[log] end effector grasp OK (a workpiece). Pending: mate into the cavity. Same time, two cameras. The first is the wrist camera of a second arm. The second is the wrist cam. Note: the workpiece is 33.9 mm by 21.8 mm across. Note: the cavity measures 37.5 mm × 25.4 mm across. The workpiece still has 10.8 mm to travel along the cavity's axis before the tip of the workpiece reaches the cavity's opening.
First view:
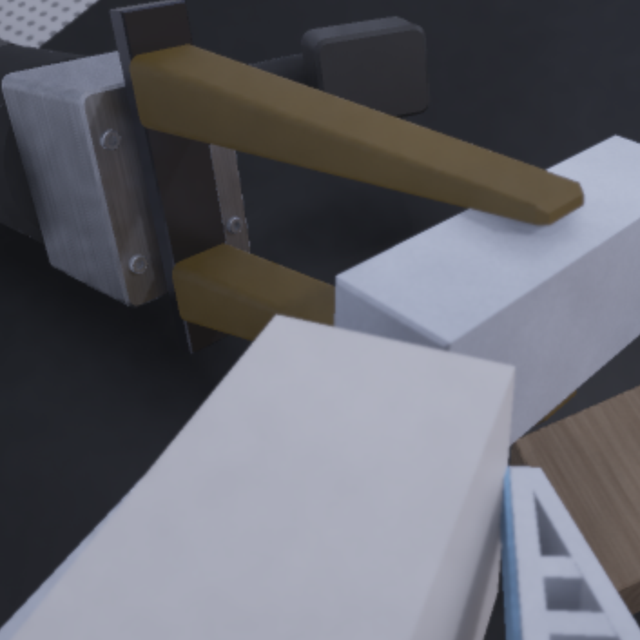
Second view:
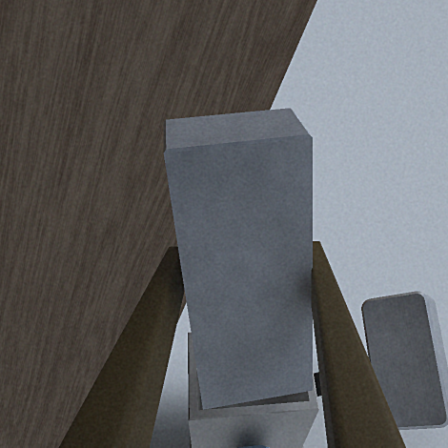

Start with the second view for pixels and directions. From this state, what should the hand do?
Tilt the workpiece's rear end 9° to the right and 20° toward the viewer, pivoting on its leading end. Turn it 4° clockwise, as seen from its rear end. Move the workpiece 6.4 mm away from the viewer. Then slide it straight in.
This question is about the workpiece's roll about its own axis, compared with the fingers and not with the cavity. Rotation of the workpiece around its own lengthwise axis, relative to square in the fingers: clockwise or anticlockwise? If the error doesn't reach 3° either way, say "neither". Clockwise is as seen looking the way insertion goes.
Anticlockwise
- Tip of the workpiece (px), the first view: [380, 401]
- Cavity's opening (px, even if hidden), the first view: [395, 460]
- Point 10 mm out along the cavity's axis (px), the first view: [419, 412]
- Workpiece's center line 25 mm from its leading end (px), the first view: [480, 333]
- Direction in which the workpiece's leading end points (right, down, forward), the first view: [-0.67, 0.36, -0.65]
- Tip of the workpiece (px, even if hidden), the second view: [253, 374]
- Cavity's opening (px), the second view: [251, 369]
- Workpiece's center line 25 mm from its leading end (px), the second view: [248, 314]
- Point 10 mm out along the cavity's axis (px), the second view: [252, 356]
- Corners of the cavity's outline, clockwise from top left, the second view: [196, 338], [298, 332], [309, 401], [197, 410]
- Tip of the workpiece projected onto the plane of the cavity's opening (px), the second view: [251, 387]
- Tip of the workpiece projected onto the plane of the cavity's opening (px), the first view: [352, 451]
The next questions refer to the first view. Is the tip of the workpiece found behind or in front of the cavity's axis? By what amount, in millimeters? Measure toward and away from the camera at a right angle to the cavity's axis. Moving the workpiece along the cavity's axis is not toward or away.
Behind, 2.7 mm
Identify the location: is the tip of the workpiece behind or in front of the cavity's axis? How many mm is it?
Behind, 2.7 mm
